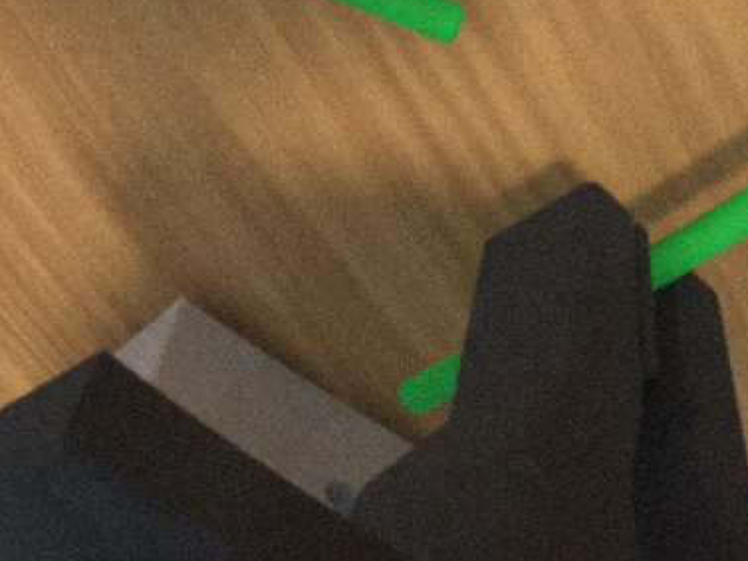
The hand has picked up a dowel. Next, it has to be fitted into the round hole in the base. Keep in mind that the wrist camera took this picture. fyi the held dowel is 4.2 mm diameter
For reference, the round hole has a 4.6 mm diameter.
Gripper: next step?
Tilt the dowel's tail end 4 deg up in the image and 4 deg toward the camera, pivoting on its tip. Shift the dowel 6.0 mm down in the image and 0.6 mm toward the camera. Then slide it straight in.

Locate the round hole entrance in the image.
[340, 496]

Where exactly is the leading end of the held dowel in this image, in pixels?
[408, 398]

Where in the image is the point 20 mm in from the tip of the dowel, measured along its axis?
[545, 327]

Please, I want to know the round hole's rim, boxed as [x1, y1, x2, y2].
[325, 479, 355, 512]

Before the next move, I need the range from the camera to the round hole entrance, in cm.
13.3 cm

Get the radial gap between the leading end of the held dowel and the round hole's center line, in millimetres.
6.0
